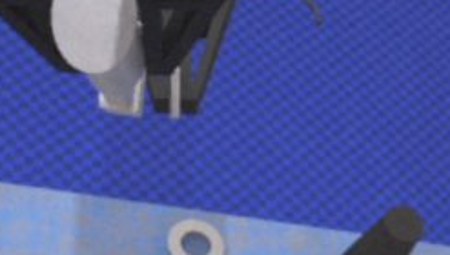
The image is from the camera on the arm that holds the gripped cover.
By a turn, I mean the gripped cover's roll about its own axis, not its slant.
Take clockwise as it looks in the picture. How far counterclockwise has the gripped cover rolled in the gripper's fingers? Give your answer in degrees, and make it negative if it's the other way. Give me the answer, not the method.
-6.1
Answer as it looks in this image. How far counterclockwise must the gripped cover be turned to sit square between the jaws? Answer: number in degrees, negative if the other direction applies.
6.1
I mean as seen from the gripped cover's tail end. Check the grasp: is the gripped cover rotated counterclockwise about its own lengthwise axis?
No
